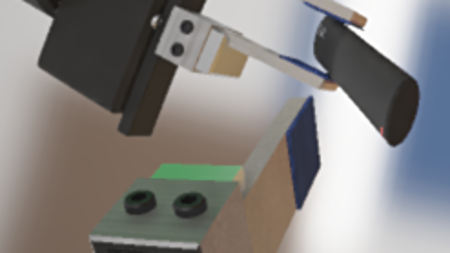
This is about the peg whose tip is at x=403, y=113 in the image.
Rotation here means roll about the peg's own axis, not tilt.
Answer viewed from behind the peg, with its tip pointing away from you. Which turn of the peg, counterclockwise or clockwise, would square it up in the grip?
counterclockwise
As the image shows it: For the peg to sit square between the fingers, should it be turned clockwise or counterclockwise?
clockwise
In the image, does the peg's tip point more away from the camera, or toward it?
toward
